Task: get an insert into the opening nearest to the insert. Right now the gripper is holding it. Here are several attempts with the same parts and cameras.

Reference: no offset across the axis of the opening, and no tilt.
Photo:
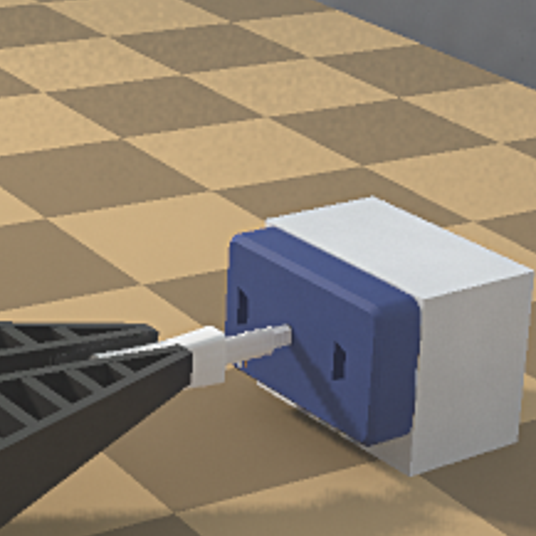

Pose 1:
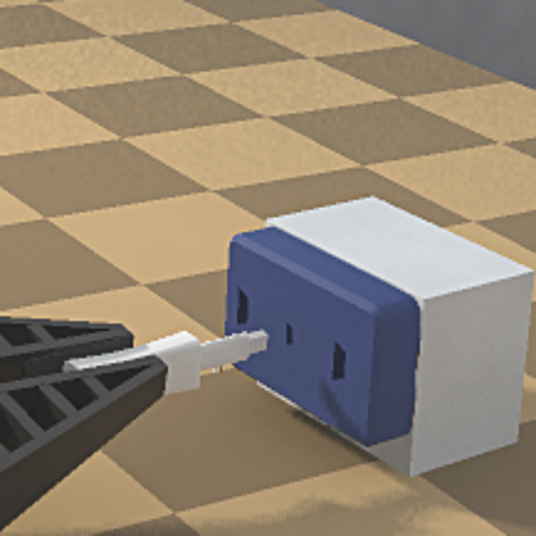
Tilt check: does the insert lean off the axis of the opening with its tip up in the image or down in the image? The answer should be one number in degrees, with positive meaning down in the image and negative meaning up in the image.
0

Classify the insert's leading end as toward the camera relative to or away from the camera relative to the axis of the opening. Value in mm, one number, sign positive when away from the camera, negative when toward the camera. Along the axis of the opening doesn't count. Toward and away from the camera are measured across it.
-0.2
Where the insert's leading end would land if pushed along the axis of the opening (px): [289, 334]
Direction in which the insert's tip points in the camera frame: [0.80, -0.17, 0.57]

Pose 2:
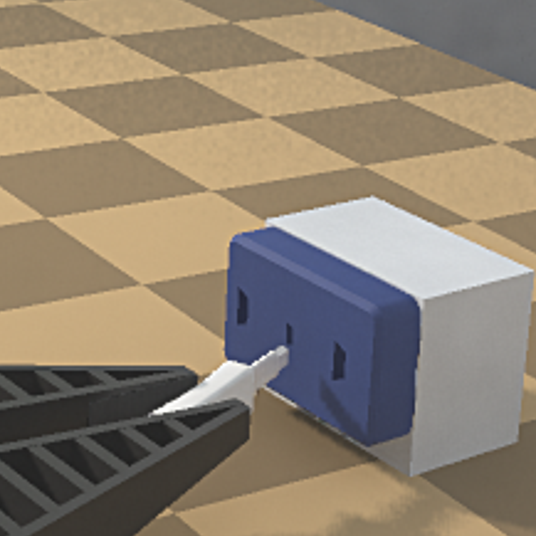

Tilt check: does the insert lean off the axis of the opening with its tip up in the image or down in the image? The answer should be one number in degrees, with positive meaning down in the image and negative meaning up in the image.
-12

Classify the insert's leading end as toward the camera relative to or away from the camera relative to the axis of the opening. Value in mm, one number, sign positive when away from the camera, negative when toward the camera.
-2.3
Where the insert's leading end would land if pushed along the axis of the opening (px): [300, 351]
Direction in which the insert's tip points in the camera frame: [0.51, -0.28, 0.81]

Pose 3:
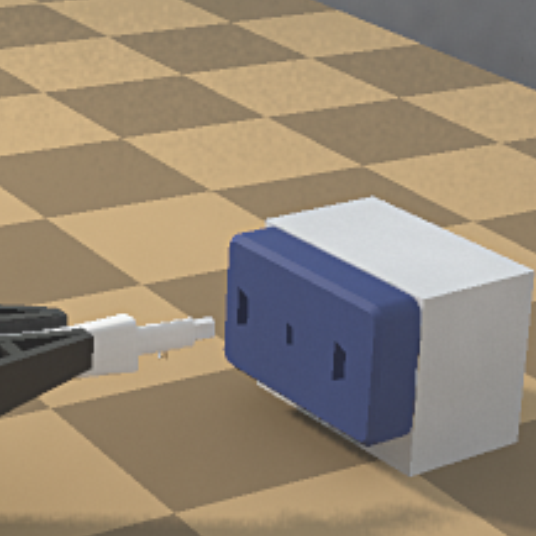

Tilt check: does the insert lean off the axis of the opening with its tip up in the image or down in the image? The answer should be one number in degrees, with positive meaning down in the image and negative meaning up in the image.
4
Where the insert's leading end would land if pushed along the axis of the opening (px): [283, 310]
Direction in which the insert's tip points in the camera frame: [0.87, -0.12, 0.47]

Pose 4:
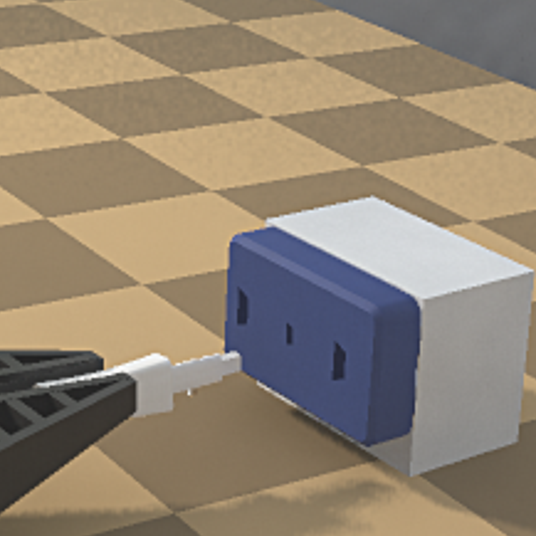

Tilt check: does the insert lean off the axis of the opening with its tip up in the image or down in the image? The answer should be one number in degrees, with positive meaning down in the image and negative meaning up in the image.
0

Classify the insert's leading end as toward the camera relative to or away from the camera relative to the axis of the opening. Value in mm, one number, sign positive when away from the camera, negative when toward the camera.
3.8
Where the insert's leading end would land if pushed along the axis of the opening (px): [282, 350]
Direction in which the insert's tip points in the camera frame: [0.80, -0.17, 0.57]

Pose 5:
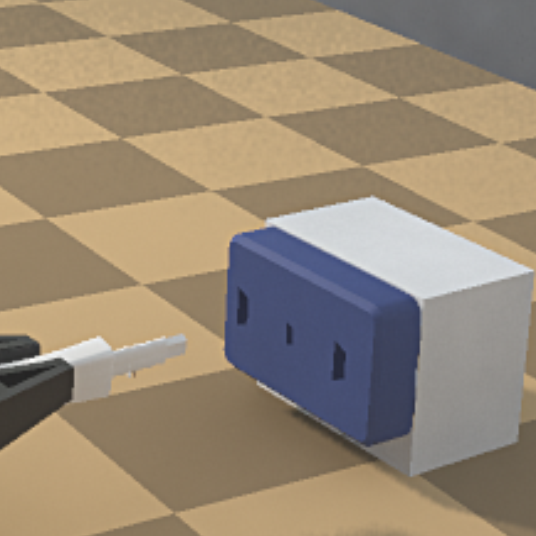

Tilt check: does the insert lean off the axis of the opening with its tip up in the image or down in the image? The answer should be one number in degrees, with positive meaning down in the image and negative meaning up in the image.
-1

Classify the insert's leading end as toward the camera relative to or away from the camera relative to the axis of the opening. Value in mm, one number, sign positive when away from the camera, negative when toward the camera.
-4.1
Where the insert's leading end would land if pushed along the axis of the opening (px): [296, 316]
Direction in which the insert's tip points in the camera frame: [0.82, -0.19, 0.55]

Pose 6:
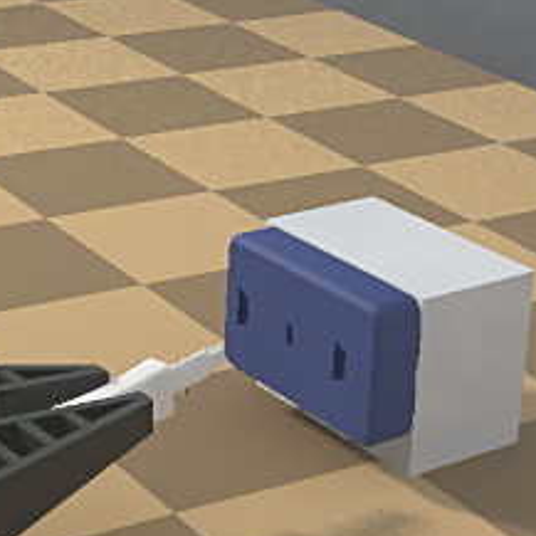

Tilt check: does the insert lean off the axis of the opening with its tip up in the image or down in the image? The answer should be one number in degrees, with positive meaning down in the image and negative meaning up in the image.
-9

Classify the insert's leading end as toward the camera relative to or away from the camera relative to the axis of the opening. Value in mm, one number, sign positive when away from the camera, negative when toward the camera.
-2.6
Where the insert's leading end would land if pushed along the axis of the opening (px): [297, 335]
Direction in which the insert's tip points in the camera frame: [0.63, -0.28, 0.73]

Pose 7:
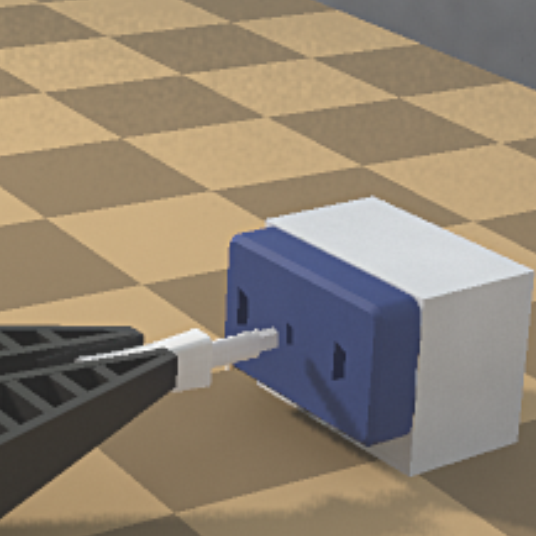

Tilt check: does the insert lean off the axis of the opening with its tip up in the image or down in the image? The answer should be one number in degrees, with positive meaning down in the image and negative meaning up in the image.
0

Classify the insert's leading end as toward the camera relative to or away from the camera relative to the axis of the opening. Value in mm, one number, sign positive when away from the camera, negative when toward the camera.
-0.2
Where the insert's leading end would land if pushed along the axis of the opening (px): [290, 334]
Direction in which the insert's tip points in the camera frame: [0.80, -0.16, 0.57]
